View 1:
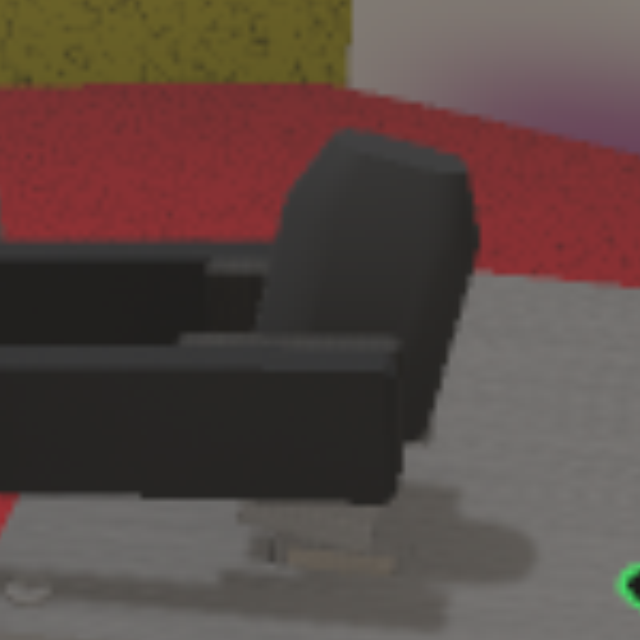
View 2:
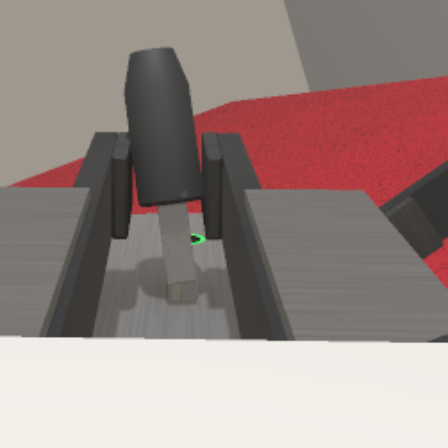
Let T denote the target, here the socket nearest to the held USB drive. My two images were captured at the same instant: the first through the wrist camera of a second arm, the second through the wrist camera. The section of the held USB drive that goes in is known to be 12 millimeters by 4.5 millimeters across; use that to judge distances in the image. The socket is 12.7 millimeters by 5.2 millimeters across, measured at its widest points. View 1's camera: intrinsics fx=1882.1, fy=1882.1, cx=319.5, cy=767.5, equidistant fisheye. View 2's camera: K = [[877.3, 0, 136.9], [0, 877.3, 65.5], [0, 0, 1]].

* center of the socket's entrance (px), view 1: (339, 554)
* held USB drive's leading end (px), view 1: (303, 529)
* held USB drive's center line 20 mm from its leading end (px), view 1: (355, 328)
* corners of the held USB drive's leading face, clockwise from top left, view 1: (242, 502), (370, 534), (366, 557), (235, 524)
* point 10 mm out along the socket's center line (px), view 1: (342, 460)
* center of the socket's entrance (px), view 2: (181, 287)
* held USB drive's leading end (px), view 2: (182, 278)
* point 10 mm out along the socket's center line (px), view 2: (180, 226)
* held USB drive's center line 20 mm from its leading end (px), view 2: (165, 152)
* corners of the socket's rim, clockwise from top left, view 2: (166, 275), (197, 275), (198, 300), (164, 300)
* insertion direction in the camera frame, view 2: [0.03, 1.00, 0.07]
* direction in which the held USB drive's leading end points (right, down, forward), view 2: [0.13, 0.98, -0.13]
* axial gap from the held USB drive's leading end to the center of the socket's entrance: 2.5 mm
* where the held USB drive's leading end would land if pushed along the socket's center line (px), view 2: (182, 294)
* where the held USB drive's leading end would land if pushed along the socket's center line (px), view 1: (303, 552)
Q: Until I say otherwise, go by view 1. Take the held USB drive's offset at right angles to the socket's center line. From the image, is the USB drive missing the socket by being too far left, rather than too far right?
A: Yes
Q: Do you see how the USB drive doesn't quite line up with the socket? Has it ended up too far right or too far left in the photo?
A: It's ended up too far left.
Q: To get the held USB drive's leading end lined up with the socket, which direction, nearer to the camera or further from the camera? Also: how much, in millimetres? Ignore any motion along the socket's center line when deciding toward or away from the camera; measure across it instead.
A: 0.3 mm nearer
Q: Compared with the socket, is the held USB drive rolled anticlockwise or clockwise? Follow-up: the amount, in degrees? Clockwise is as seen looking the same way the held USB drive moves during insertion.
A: 1.5 degrees anticlockwise
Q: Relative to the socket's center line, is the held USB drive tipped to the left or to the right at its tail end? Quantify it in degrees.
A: 11.6 degrees right
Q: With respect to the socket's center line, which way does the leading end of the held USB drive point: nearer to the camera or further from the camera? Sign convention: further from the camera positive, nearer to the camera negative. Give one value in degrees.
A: -5.1
